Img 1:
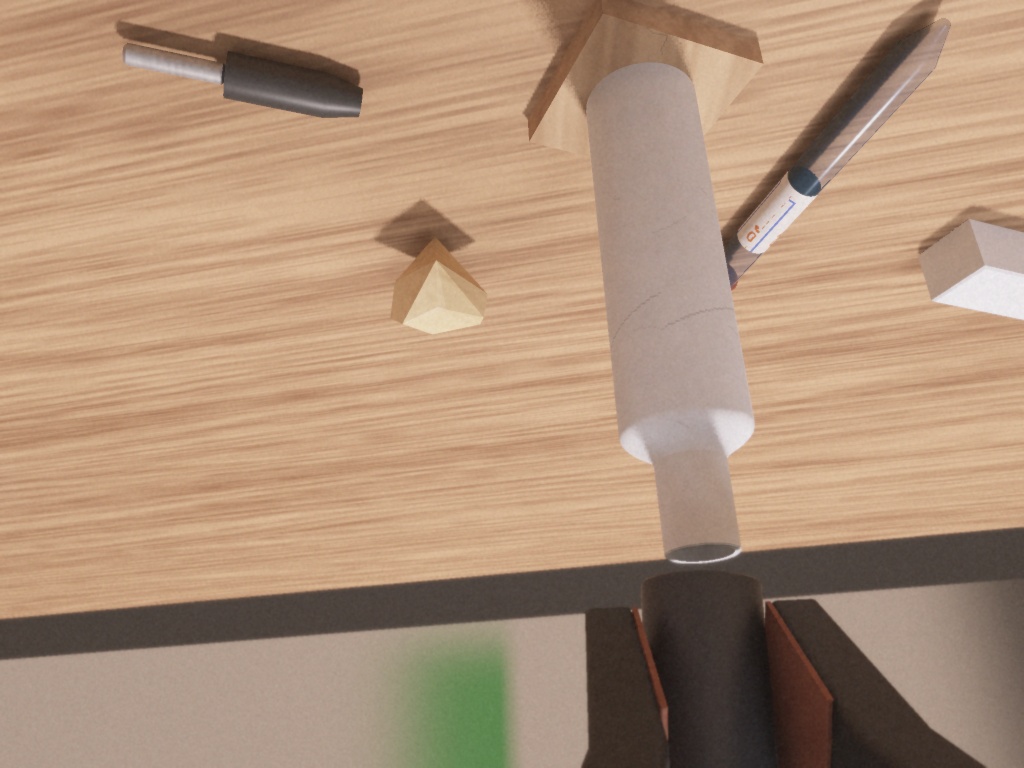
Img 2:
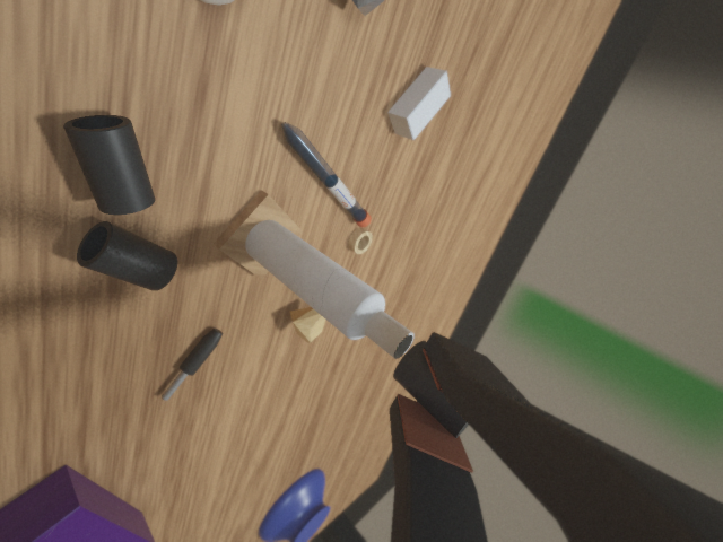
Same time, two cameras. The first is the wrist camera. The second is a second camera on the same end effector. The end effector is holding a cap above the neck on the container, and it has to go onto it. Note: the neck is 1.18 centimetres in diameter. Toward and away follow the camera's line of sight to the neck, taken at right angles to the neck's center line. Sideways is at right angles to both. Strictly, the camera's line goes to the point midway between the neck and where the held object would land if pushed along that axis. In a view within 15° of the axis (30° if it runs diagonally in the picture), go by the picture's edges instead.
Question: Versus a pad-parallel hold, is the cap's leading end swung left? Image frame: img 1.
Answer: No
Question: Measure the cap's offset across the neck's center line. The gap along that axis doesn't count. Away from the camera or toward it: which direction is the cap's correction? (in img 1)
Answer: Away from the camera.
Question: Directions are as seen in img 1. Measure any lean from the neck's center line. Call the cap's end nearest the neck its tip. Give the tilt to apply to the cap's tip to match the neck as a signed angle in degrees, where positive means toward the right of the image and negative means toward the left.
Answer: -4.3°
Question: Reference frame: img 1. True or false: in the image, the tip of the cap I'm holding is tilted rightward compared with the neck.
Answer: True
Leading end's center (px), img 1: (700, 583)
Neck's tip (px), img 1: (702, 554)
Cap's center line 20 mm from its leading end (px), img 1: (709, 729)
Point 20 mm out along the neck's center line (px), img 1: (722, 691)
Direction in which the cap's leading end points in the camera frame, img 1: [0.04, -0.90, 0.44]
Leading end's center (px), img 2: (409, 359)
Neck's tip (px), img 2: (404, 346)
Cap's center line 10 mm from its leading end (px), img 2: (431, 379)
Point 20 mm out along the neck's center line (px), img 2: (450, 380)
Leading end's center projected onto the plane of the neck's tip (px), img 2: (398, 350)
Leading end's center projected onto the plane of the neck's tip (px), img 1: (695, 549)
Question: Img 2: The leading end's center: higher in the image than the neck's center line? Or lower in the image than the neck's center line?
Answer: Lower
